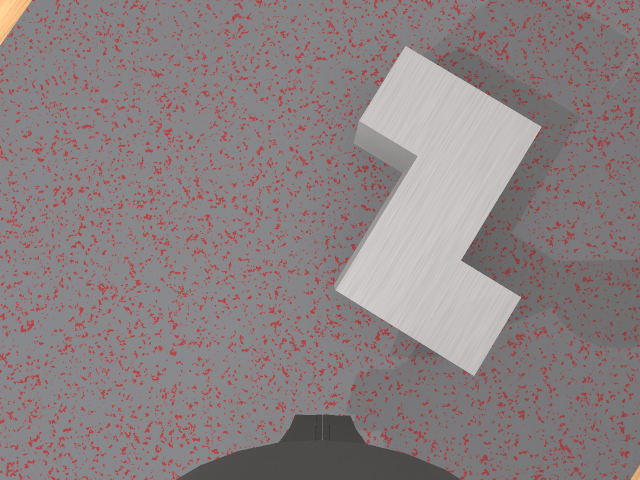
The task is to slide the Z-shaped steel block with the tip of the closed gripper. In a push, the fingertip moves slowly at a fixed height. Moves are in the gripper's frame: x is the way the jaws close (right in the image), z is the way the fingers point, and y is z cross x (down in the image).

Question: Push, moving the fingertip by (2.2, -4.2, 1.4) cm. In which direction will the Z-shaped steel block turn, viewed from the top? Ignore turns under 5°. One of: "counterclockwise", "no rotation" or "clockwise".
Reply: no rotation
